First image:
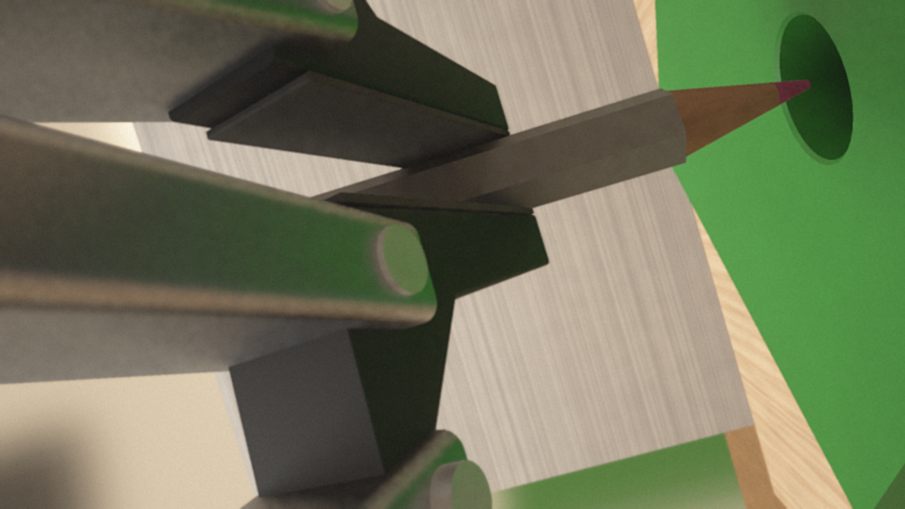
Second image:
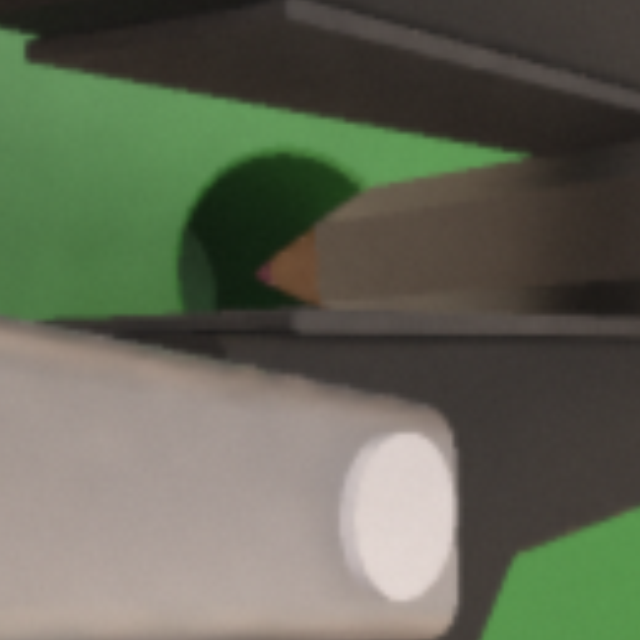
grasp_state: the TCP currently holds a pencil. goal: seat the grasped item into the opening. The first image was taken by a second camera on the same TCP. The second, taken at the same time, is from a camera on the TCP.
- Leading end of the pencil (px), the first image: x=808, y=83
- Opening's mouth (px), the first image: x=809, y=90
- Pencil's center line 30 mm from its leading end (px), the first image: x=522, y=171
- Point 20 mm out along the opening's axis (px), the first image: x=622, y=148
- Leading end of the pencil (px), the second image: x=264, y=274
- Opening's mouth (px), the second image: x=295, y=273
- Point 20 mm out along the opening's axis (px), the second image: x=465, y=253
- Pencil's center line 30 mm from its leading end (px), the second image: x=545, y=243
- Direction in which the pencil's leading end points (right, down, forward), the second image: [-0.61, -0.01, 0.80]
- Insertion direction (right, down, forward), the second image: [-0.61, 0.00, 0.80]
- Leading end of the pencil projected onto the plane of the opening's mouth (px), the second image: x=257, y=275
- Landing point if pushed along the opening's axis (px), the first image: x=819, y=80
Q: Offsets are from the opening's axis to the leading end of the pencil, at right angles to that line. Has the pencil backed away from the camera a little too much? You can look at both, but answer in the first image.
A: No
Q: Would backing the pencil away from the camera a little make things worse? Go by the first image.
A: No
